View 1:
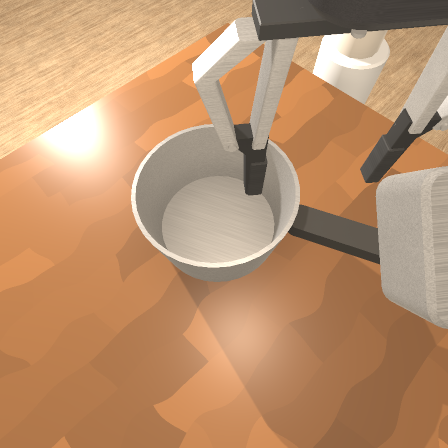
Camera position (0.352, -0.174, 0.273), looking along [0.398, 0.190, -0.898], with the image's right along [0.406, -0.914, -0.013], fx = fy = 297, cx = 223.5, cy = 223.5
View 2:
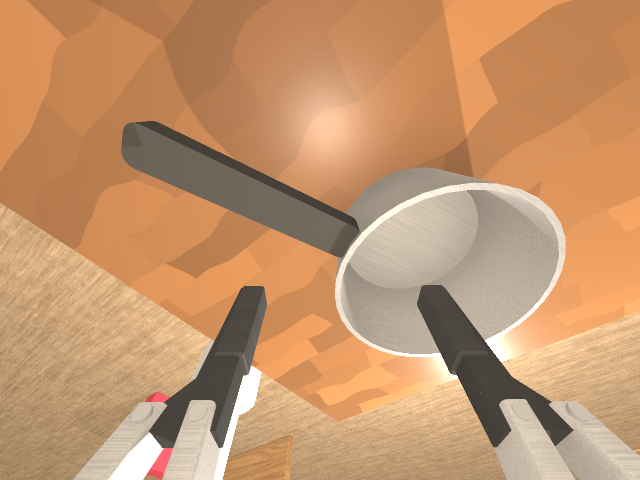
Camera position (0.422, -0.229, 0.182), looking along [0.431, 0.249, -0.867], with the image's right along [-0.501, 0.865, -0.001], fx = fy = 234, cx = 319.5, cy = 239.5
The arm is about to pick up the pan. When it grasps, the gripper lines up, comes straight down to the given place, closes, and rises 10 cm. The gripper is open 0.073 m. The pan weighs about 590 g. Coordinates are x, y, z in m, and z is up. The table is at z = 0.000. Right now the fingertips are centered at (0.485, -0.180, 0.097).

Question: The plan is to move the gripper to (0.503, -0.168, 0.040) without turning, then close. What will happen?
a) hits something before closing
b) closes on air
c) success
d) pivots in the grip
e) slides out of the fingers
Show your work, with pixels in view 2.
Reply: Open fingertips: (286, 263) and (385, 262)
Their height above the table: 0.040 m
Way in: clear.
The fingers overlap it by 0.029 m from their tips.
Width at the pads: 0.007 m
Once gripped, the pads press on it about 5° from head-on.
Weight: about 590 g
Center of mass: (411, 250), 0.058 m horizontally from the middle of where it's gripped
The pads can hold that.
Answer: c

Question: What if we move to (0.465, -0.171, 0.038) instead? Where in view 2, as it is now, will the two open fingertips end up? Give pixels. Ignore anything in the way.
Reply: (308, 219) and (416, 219)

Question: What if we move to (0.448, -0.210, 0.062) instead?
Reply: (255, 178) and (398, 177)

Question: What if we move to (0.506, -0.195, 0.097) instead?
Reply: (222, 312) and (367, 312)

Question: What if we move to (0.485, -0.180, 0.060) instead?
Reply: (278, 253) and (396, 252)
